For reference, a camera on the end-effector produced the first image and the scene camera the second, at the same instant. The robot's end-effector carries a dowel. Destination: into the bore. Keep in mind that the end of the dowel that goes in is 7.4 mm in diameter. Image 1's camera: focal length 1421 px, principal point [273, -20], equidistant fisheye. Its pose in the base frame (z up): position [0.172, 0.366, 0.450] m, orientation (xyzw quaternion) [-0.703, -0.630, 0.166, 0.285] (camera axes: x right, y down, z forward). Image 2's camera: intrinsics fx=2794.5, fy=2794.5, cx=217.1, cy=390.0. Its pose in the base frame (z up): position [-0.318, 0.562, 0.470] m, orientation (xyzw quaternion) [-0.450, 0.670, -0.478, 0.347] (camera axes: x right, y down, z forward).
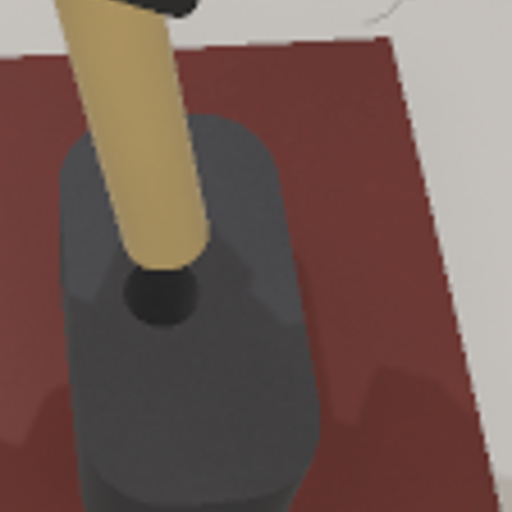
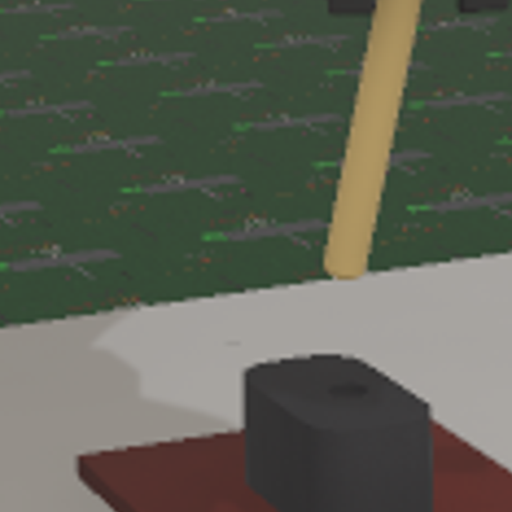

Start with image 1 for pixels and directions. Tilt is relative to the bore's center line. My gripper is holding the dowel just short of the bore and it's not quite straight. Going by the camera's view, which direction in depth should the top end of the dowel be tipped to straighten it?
Toward the camera

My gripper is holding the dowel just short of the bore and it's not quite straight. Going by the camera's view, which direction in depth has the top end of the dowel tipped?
Away from the camera
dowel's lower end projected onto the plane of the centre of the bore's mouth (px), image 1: [155, 331]

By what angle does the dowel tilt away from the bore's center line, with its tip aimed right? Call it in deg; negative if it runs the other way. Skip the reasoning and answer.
12

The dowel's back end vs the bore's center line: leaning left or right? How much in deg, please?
left, 12°
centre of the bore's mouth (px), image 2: [348, 390]
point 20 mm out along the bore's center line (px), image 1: [175, 196]
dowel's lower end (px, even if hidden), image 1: [167, 241]
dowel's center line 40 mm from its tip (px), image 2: [388, 55]

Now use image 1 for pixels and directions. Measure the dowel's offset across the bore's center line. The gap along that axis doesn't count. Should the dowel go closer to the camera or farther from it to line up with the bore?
Farther
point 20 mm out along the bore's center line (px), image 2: [345, 280]
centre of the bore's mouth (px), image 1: [161, 292]
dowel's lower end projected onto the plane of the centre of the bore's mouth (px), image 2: [344, 382]
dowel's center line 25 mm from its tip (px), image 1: [122, 56]
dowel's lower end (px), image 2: [342, 275]
